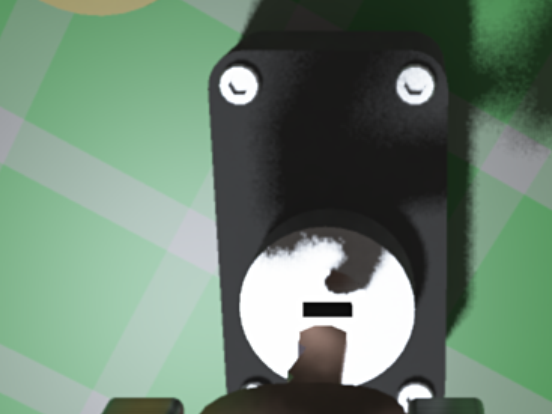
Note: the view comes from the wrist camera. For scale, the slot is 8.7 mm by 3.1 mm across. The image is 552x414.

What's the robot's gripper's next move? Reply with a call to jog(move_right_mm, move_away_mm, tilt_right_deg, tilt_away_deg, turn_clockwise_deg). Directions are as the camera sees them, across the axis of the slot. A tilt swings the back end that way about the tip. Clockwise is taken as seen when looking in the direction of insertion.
jog(-0.1, 0.0, 0, 0, 0)
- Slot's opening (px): (327, 309)
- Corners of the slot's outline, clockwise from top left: (301, 301), (353, 301), (353, 318), (301, 318)
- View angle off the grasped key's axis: 23°
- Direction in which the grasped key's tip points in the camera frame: [0.00, -0.32, 0.95]
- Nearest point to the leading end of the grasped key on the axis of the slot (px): (322, 331)
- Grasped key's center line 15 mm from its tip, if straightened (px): (315, 370)
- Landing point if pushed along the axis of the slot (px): (328, 309)
